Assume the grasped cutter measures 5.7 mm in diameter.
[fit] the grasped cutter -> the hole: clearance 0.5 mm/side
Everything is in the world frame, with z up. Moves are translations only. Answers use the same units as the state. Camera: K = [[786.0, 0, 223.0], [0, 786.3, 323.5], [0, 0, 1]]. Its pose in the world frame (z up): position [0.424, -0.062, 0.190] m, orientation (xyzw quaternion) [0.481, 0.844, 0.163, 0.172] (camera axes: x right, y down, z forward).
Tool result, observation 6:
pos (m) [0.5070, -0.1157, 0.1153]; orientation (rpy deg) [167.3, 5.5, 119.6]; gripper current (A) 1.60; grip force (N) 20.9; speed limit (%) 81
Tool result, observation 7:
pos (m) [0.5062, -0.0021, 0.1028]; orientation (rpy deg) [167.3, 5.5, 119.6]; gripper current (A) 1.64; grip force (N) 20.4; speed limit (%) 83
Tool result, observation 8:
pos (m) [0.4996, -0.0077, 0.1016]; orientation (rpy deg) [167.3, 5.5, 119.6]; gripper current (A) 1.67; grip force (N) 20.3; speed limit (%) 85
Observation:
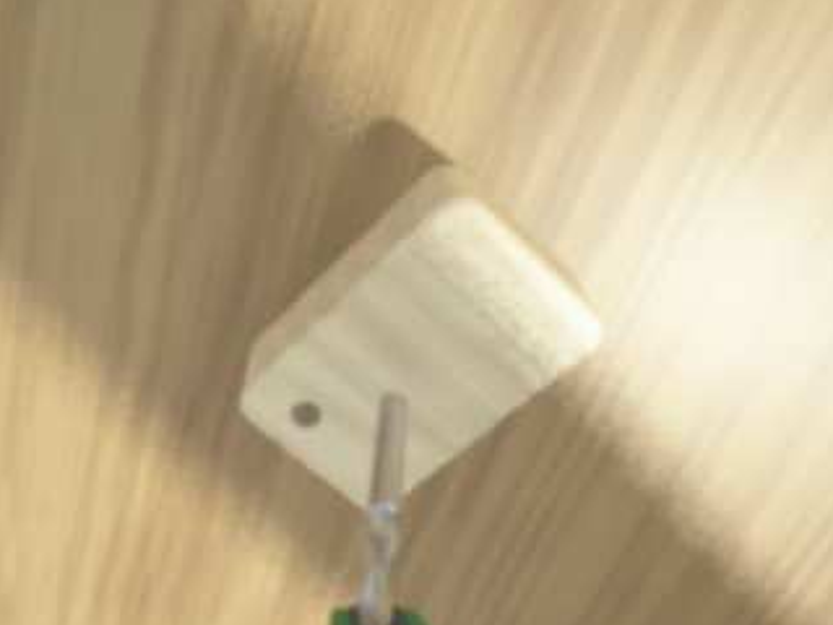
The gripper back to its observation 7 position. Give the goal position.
[0.5062, -0.0021, 0.1028]
